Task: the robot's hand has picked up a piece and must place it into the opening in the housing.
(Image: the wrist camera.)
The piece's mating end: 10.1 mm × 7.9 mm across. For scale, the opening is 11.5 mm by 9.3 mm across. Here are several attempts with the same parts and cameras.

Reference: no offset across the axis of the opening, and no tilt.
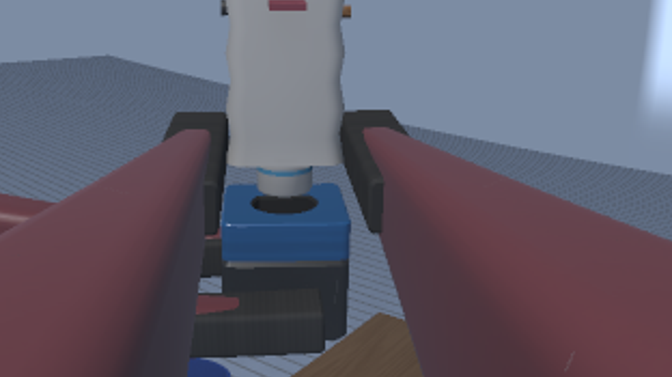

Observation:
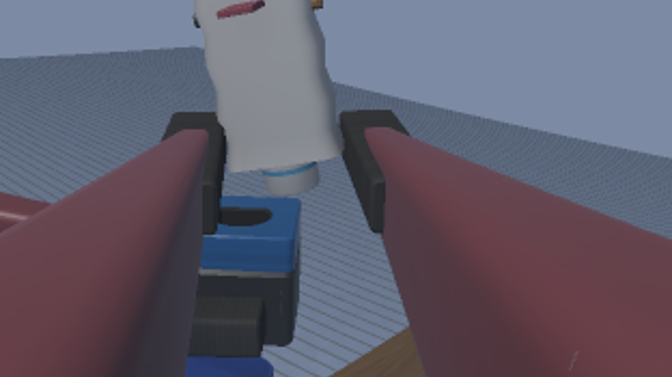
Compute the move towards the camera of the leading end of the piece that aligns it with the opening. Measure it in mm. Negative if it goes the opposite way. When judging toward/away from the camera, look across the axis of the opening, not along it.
-8.5
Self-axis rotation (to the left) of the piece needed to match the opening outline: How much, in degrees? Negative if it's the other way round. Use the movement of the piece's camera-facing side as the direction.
-6

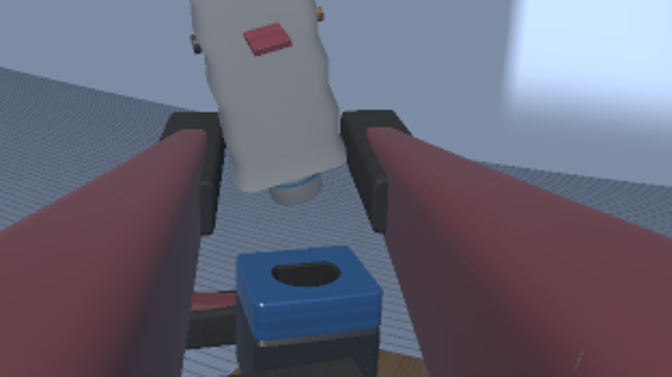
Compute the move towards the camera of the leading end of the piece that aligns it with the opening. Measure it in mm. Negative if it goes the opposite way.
9.4
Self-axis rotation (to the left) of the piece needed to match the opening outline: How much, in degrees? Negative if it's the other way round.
-1
